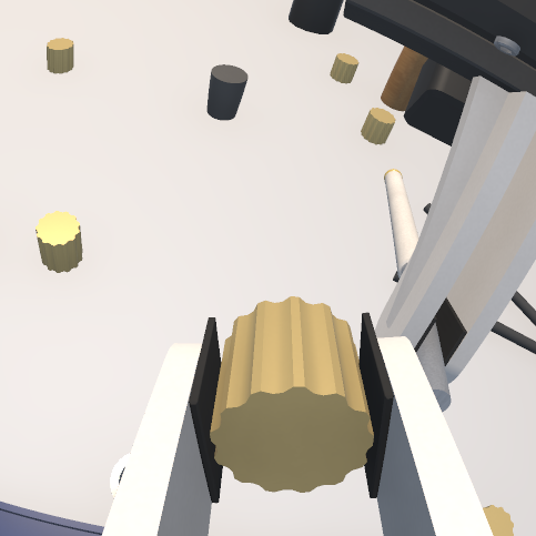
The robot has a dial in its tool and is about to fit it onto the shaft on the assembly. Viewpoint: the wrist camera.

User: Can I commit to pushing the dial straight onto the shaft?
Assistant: No. Tilt the dial's rear end 10° left, pivoting on its leading end. Move the dial 24.8 mm right and 18.1 mm to the far side. Then slide it straight on.
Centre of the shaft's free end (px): (433, 402)
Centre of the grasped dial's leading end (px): (290, 352)
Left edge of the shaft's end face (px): (416, 403)
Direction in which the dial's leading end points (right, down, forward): [-0.01, -0.37, 0.93]
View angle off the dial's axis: 38°
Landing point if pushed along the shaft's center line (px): (296, 324)
